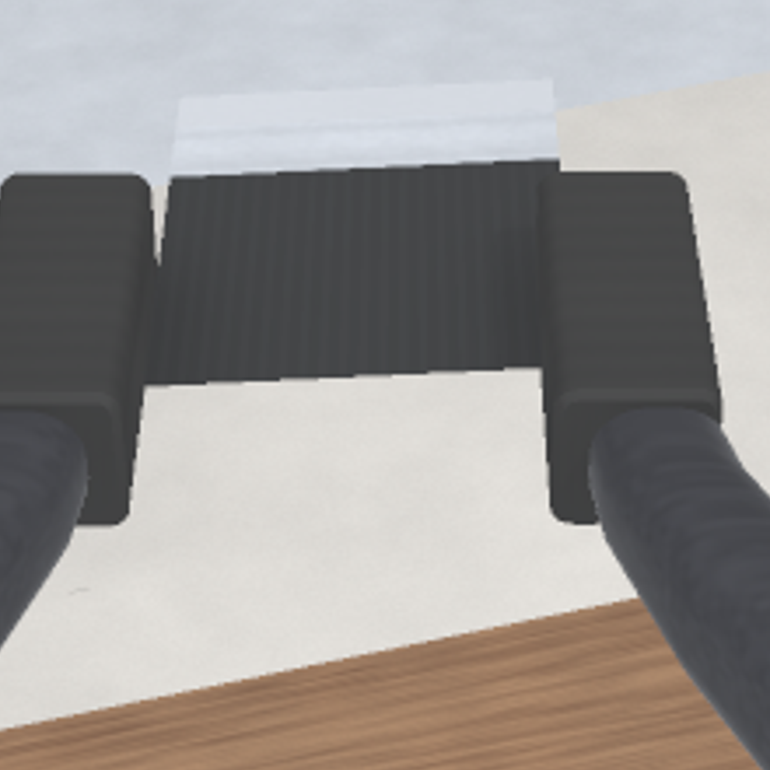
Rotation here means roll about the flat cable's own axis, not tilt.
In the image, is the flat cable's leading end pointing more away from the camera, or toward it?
away

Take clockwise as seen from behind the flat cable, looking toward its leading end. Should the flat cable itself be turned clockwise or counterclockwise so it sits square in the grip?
clockwise

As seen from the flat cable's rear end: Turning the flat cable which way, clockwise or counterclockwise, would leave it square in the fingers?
clockwise
